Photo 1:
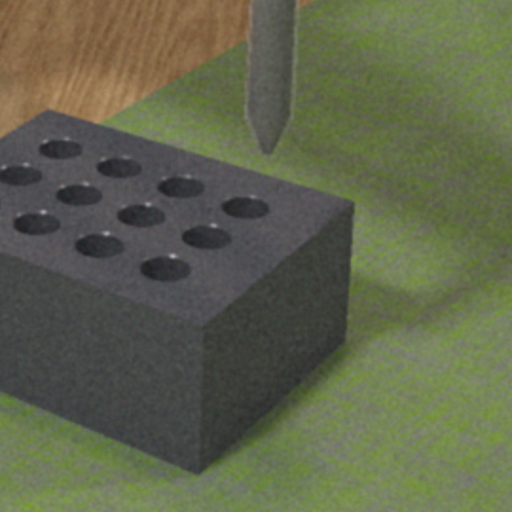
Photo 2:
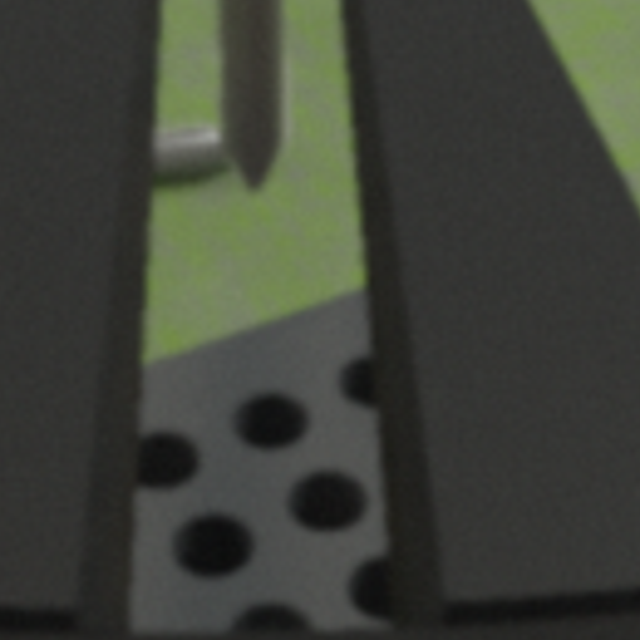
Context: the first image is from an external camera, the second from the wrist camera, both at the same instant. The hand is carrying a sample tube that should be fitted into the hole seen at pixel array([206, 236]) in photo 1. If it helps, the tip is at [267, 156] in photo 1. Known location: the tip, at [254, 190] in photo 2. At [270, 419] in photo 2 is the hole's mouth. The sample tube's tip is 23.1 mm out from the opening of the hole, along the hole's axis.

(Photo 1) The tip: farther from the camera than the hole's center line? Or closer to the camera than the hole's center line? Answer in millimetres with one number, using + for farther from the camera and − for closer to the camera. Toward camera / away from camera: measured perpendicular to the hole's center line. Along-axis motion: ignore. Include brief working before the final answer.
Photo 1: tip at [267, 156], hole at [206, 236]
Photo 2: tip at [254, 190], hole at [270, 419]
Let g be the gap along the axis, d the offset away from photo 1's camera, and s the offset to the right in photo 1
s ≈ 10.0 mm
In photo 1 it looks 14.3 mm out along the axis: 0.87 g + 0.49 d - 0.01 s = 14.3
In photo 2 it looks 26.9 mm out along the axis: 0.67 g - 0.61 d + 0.42 s = 26.9
Solving: g = 23.2 mm, d = -11.8 mm
=> -11.8

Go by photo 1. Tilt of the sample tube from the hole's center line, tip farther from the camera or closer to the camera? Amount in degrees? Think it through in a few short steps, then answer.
Tip at [267, 156]
20 mm back along its center line: [271, 50]
If it were straight, that would be at [272, 50]
The difference has a component of 0.1 px closer to the camera
At about 2.39 px/mm, that's 0.1 / 2.39 = 0.0 mm
Its top leans asin(0.0 / 20) = 0° that way
=> 0°

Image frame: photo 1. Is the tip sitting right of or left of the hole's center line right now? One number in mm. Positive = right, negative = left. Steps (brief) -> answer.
Tip at [267, 156], hole at [206, 236]
Gap along the axis ≈ 23.1 mm
Pushed straight in, it lands at [262, 272]
Its miss has a component of 56.8 px right
Scale that way ≈ 5.66 px/mm
Offset = 56.8 / 5.66 = 10.0 mm
=> 10.0
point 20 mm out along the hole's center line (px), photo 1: [209, 139]
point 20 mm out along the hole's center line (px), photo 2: [269, 299]
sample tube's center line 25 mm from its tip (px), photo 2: [251, 12]
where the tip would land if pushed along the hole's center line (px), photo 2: [257, 329]

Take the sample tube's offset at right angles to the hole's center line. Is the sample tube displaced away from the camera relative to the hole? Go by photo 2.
Yes
